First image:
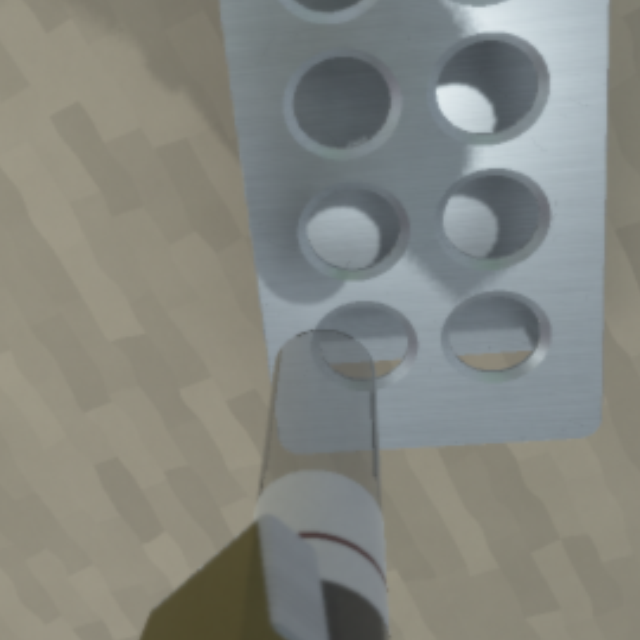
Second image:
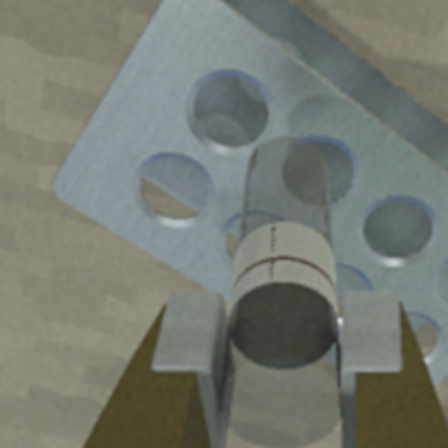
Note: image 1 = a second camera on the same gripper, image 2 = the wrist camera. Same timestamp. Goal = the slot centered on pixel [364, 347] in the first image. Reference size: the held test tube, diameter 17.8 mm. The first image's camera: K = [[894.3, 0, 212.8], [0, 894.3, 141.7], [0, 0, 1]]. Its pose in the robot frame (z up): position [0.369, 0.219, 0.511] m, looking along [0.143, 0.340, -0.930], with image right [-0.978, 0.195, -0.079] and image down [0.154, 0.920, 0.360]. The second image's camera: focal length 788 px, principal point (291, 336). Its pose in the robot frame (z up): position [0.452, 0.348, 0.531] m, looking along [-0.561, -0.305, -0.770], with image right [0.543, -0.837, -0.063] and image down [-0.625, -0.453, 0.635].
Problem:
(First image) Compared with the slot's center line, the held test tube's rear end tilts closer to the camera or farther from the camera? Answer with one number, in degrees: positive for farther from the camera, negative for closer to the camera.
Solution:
-1.6
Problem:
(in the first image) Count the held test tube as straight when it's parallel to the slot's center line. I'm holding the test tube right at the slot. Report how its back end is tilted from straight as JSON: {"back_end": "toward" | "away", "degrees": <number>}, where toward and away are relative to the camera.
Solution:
{"back_end": "toward", "degrees": 1.6}
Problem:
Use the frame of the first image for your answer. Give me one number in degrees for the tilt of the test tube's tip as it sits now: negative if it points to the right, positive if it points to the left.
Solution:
-3.2°
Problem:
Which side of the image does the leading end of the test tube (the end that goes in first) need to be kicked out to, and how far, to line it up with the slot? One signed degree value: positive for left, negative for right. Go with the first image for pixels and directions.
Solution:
3.2°
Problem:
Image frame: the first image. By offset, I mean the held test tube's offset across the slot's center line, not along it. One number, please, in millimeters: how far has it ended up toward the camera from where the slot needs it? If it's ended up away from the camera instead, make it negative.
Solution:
+13 mm
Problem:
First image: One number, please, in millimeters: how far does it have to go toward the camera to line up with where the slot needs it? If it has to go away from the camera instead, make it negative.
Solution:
-13 mm
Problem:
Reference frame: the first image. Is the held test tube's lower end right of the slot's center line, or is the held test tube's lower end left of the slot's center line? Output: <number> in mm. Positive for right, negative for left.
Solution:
-8
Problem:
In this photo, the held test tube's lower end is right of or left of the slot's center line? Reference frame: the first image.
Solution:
Left
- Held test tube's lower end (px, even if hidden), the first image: (324, 369)
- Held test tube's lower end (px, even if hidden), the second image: (287, 172)
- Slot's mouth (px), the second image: (230, 114)
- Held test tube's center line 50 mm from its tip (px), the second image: (283, 308)
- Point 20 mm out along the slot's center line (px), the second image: (219, 151)
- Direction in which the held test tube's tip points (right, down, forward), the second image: [0.01, -0.61, 0.79]
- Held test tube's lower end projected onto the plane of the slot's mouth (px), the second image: (294, 121)
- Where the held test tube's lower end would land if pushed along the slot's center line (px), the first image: (319, 294)
